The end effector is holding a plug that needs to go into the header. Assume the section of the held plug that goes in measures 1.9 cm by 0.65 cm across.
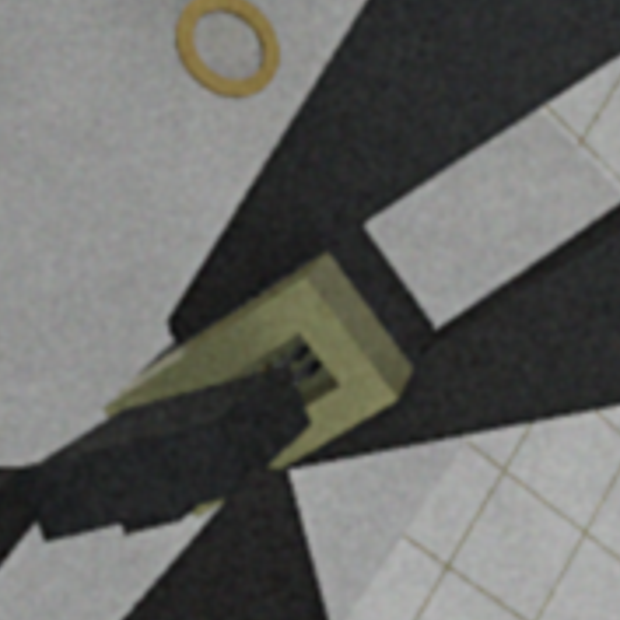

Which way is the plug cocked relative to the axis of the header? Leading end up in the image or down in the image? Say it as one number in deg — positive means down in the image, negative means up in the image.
5
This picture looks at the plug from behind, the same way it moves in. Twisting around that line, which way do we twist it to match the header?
Counterclockwise.
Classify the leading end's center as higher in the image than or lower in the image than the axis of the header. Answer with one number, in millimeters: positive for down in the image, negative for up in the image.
0
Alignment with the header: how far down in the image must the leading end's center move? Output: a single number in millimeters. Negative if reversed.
0
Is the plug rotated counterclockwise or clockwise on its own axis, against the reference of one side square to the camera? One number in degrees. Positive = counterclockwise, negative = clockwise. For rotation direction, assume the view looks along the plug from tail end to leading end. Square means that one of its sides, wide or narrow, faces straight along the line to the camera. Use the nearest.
-20
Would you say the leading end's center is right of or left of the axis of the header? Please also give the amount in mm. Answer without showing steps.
Left, 2 mm
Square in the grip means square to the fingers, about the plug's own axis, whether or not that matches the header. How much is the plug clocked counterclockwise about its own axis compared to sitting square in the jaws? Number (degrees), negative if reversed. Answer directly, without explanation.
15
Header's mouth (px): (248, 404)
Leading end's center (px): (218, 415)
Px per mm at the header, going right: 9.4
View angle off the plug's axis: 30°
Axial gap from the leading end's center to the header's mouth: 4 mm
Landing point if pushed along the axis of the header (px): (228, 402)
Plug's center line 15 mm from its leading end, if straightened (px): (165, 480)
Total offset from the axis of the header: 2 mm
